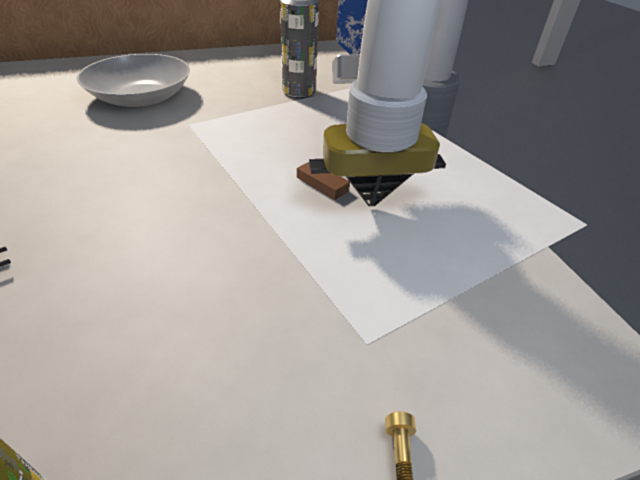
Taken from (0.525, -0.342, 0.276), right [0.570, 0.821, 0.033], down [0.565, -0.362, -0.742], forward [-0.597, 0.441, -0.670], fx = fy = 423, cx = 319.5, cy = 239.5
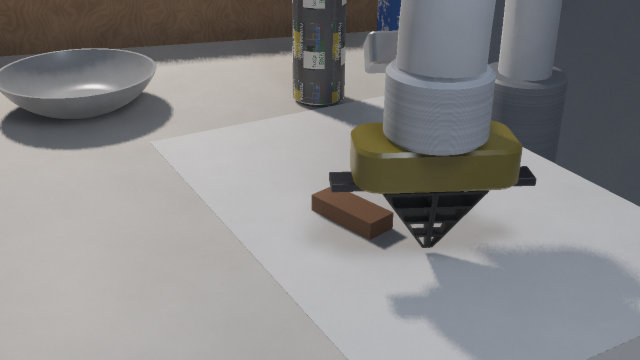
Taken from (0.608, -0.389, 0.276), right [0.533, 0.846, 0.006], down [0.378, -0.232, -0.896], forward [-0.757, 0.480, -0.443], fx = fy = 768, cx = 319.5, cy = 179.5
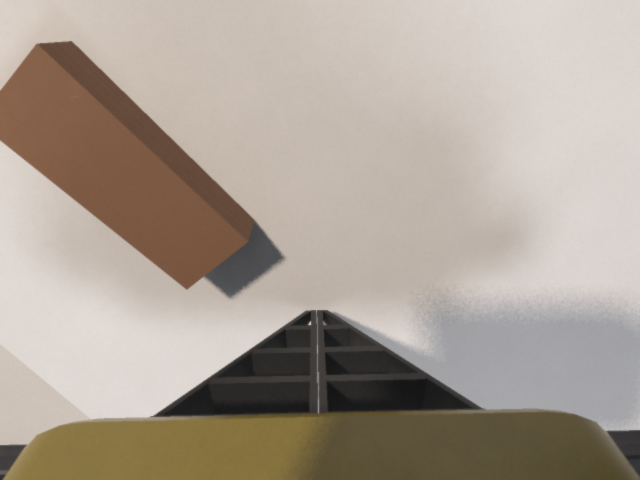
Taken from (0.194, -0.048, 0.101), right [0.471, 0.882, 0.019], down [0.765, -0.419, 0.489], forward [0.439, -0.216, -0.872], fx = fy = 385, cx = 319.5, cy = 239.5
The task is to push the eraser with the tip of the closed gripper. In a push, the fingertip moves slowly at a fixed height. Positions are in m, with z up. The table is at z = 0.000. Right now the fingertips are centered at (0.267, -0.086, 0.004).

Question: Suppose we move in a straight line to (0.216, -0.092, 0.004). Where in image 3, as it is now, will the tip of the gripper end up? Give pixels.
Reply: (207, 192)

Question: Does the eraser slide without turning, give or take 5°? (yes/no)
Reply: no
